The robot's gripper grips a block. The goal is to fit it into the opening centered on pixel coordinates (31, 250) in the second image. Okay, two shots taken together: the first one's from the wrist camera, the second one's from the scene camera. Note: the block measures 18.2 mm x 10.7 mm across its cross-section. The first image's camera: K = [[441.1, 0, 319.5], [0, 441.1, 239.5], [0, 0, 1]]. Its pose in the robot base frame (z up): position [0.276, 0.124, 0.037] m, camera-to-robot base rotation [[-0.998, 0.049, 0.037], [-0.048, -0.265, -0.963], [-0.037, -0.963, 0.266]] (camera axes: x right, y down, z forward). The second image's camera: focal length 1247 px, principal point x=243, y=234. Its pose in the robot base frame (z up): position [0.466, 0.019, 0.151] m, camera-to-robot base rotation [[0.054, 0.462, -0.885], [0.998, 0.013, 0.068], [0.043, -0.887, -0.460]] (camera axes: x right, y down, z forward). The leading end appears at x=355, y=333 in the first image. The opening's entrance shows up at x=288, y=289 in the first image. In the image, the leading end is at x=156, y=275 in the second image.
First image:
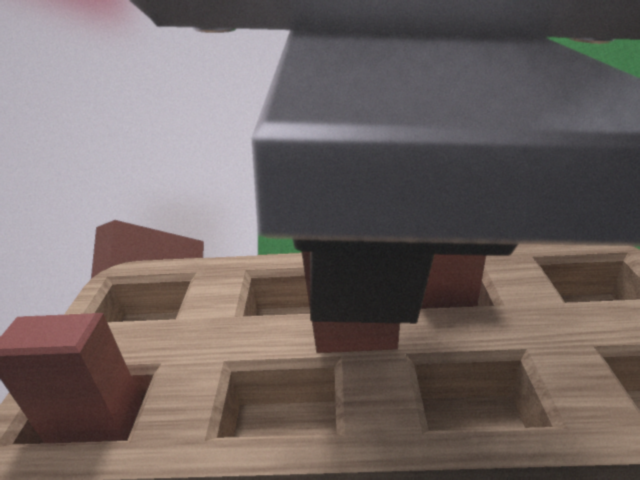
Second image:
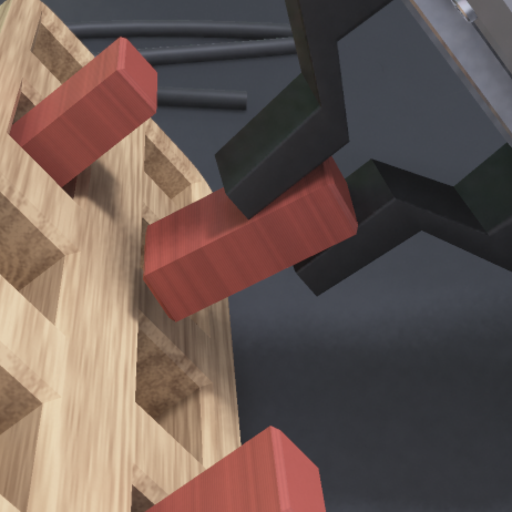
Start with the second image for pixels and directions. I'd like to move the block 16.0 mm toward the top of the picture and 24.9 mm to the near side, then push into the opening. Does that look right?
Not yet. Tilt the block's tail end 10° toward the top of the picture and 3° to the near side, pivoting on its leading end. Then make that move, and slide it straight in.

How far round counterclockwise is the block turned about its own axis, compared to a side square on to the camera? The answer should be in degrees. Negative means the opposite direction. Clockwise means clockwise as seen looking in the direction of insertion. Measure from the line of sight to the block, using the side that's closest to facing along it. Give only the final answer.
26

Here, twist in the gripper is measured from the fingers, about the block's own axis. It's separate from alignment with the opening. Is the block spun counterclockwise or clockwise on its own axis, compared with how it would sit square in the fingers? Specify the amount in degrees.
0°
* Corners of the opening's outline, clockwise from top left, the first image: x=250, y=273, x=331, y=269, x=332, y=308, x=241, y=312
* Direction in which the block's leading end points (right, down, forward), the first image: [0.08, 0.72, 0.69]
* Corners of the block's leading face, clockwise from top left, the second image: x=145, y=234, x=169, y=270, x=168, y=317, x=142, y=279
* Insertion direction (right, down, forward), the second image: [-0.78, 0.58, 0.25]
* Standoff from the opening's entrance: 5.6 mm
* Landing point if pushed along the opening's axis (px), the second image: x=132, y=292
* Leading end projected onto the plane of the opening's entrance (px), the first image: x=355, y=350
